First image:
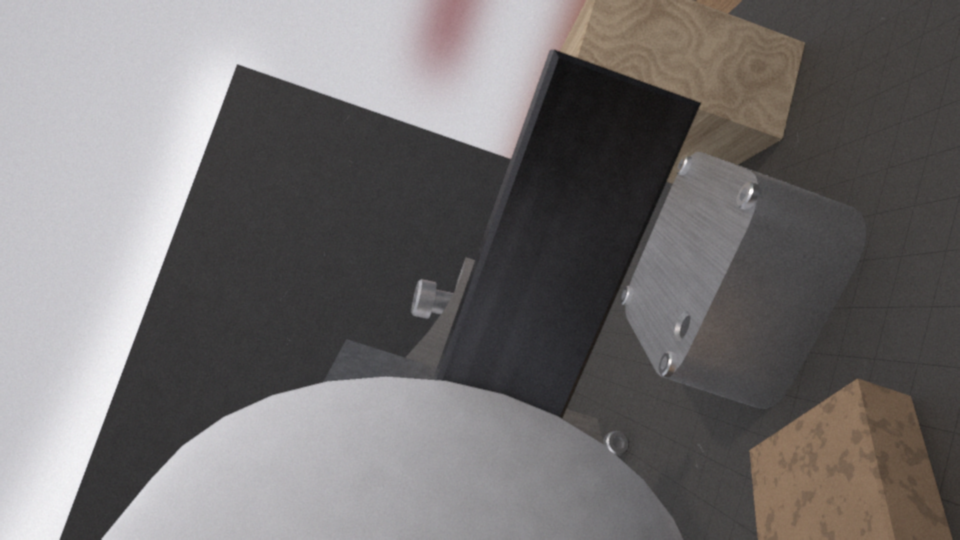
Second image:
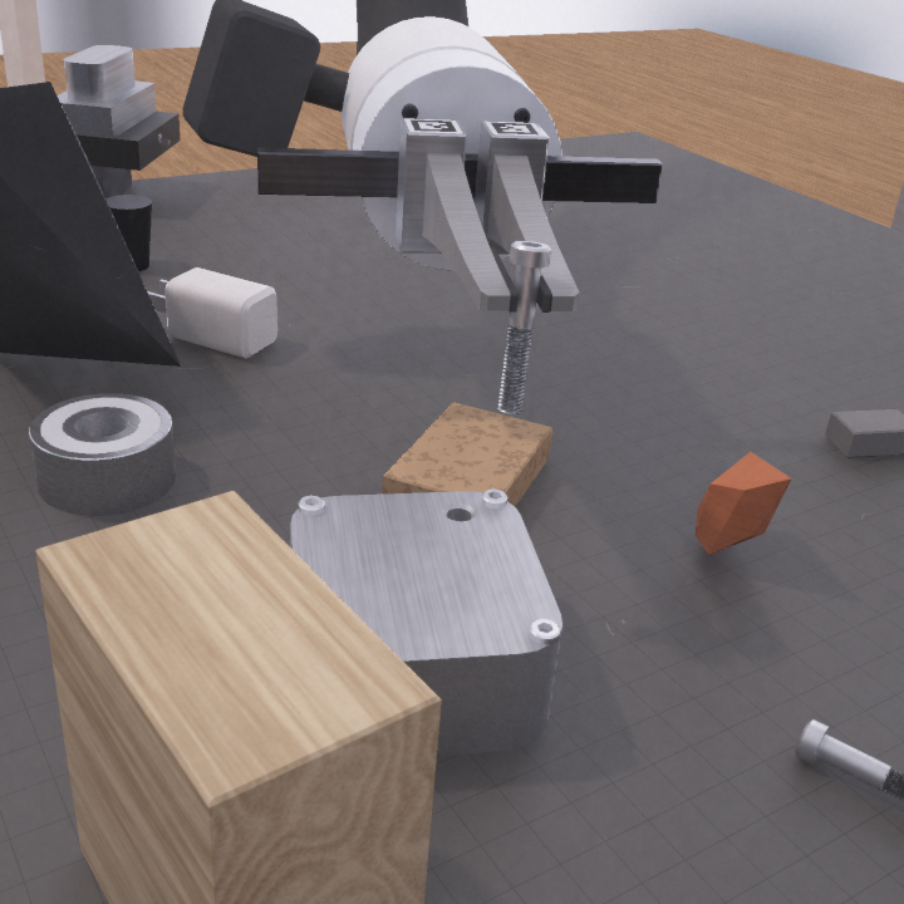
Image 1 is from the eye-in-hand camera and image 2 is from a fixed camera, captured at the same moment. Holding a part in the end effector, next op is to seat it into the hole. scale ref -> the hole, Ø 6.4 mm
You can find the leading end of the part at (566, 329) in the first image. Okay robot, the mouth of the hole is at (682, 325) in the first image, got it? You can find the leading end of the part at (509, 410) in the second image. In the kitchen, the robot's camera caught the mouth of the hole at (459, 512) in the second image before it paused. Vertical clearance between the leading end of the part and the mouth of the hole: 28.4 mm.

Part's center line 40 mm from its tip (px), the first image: (416, 297)
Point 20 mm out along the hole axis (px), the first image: (611, 302)
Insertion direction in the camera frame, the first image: [0.95, 0.31, 0.08]
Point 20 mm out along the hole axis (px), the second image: (465, 443)
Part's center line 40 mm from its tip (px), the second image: (531, 246)
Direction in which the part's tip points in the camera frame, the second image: [-0.10, 0.92, 0.37]
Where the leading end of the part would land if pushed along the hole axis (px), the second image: (499, 508)
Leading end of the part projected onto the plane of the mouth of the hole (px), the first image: (666, 362)
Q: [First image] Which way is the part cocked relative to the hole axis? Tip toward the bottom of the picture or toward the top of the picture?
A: Up
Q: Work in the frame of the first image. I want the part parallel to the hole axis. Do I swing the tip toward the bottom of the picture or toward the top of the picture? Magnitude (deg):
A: Down, 6 degrees
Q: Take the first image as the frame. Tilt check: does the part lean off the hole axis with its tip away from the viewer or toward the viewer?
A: Away
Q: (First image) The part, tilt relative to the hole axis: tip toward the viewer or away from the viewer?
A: Away
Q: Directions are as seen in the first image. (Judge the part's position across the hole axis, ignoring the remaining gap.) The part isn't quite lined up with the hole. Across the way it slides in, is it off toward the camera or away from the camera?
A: away
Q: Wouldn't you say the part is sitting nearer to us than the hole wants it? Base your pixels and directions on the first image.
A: No
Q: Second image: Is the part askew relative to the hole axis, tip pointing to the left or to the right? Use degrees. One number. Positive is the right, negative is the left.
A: -1
